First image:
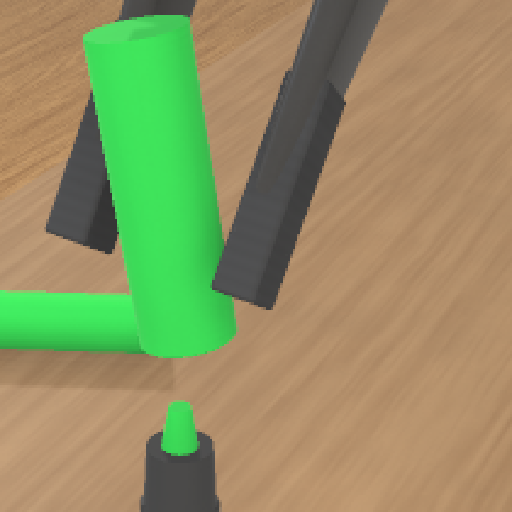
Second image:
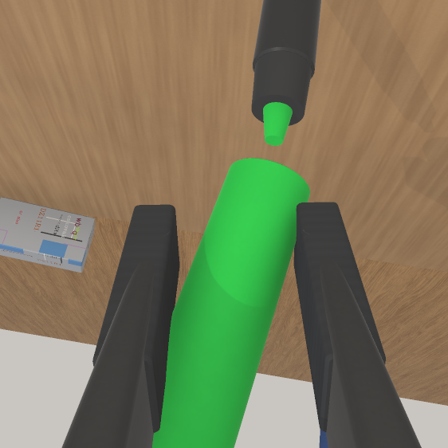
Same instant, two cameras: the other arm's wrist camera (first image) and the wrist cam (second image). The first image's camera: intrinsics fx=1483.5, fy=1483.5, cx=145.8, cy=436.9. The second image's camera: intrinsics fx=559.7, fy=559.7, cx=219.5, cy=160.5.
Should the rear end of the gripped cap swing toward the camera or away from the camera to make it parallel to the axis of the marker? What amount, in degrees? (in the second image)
0°
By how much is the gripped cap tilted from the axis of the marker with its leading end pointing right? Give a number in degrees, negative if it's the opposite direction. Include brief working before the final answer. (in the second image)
Leading end at x=269, y=181
50 mm back along its center line: x=184, y=425
If it were straight, that would be at x=235, y=439
The difference has a component of 52.3 px left
At about 5.91 px/mm, that's 52.3 / 5.91 = 8.8 mm
Its rear end leans asin(8.8 / 50) = 10° that way, so its leading end points right
=> 10
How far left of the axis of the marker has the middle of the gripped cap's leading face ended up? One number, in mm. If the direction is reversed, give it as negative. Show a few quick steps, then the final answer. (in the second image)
Leading end at x=269, y=181, marker at x=273, y=140
Gap along the axis ≈ 12.8 mm
Pushed straight on, it lands at x=275, y=132
Its miss has a component of 0.8 px right
Scale that way ≈ 4.41 px/mm
Offset = 0.8 / 4.41 = 0.2 mm
=> -0.2
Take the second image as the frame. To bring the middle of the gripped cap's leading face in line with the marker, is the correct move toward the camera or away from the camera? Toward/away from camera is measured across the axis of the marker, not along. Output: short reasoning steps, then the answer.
The second image: leading end at x=269, y=181, marker at x=273, y=140
The first image: leading end at x=188, y=337, marker at x=179, y=406
Let g be the gap along the axis, d the offset away from the second image's camera, and s the offset to the right in the second image
s ≈ 0.2 mm
In the second image it looks 8.8 mm out along the axis: 0.84 g + 0.54 d = 8.8
In the first image it looks 12.6 mm out along the axis: 0.86 g - 0.46 d - 0.21 s = 12.6
Solving: g = 12.8 mm, d = -3.6 mm
=> Away
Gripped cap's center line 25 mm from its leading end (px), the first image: x=166, y=207
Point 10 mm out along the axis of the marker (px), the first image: x=179, y=359
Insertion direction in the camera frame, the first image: [0.01, 0.85, 0.53]
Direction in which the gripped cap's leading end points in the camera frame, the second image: [0.33, -0.81, 0.48]
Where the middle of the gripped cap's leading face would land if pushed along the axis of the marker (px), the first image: x=188, y=398
